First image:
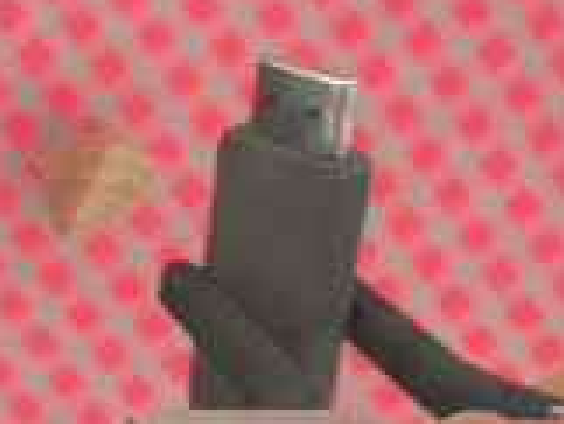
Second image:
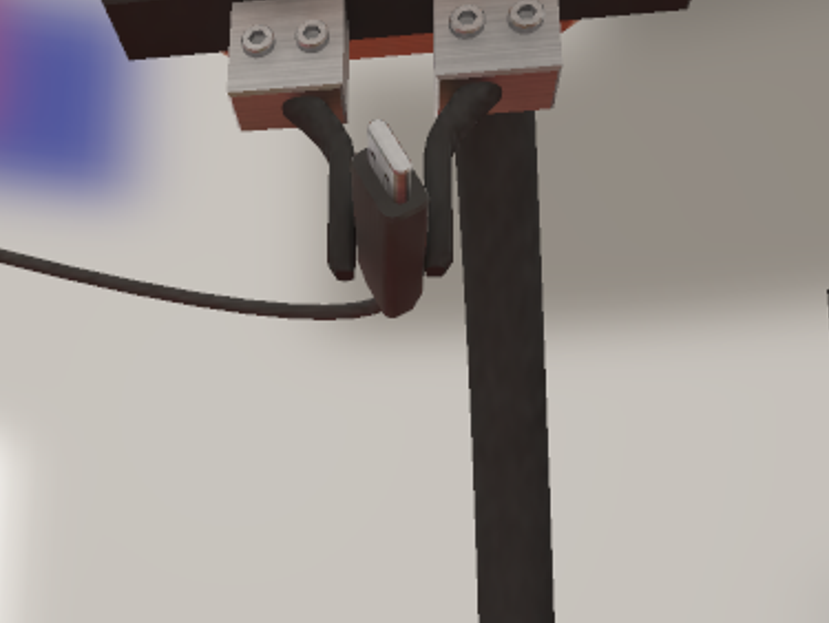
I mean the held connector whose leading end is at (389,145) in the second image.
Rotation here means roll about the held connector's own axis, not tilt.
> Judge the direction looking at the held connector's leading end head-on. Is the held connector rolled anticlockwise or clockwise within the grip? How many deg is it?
anticlockwise, 27°
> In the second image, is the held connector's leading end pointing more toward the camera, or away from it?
toward
